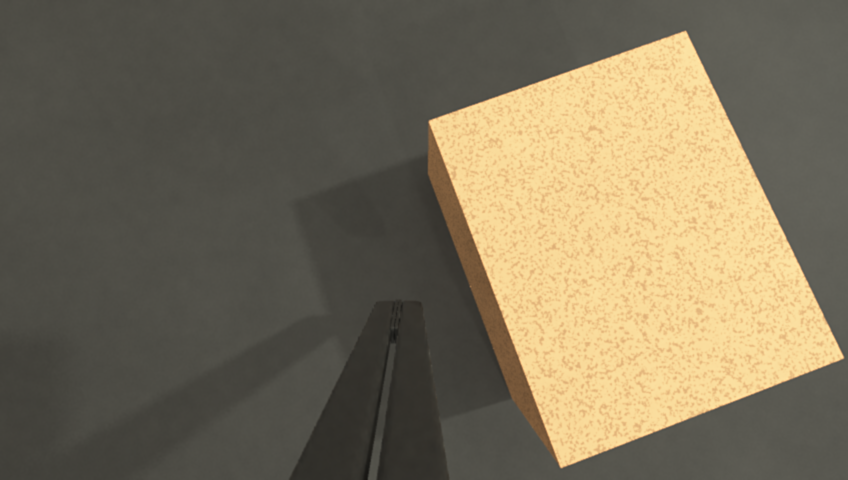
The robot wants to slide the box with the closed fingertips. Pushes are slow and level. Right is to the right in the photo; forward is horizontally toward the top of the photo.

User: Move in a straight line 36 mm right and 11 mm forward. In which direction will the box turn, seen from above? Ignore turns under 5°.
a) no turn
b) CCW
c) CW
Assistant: a

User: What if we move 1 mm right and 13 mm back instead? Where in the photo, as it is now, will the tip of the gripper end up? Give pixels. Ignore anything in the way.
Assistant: (402, 351)
